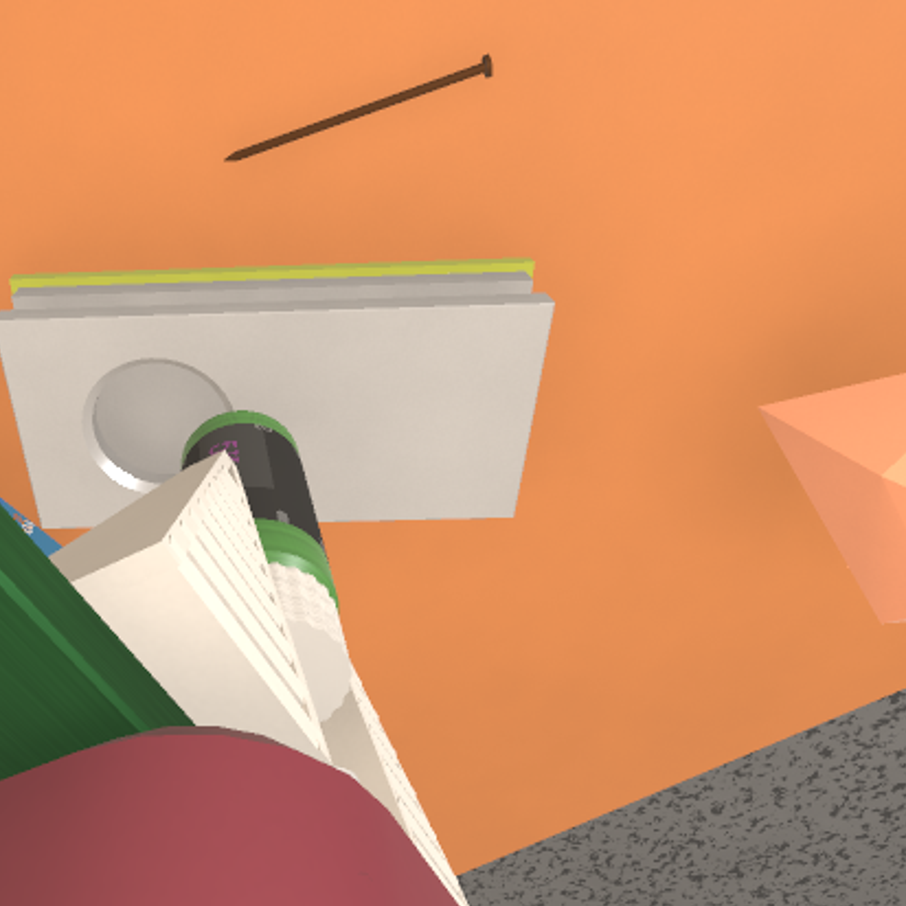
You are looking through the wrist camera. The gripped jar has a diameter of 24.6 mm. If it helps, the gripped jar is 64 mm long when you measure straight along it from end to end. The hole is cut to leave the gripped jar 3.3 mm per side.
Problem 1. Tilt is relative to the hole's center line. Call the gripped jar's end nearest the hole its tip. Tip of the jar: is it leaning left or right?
Left.
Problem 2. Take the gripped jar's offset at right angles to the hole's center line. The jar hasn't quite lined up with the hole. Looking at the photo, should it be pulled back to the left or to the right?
It should be pulled back to the left.
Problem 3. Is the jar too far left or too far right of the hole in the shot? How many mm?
Right, 18.1 mm
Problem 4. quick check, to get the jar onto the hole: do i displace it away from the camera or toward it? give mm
away from the camera, 4.1 mm
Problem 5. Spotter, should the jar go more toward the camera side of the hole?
No
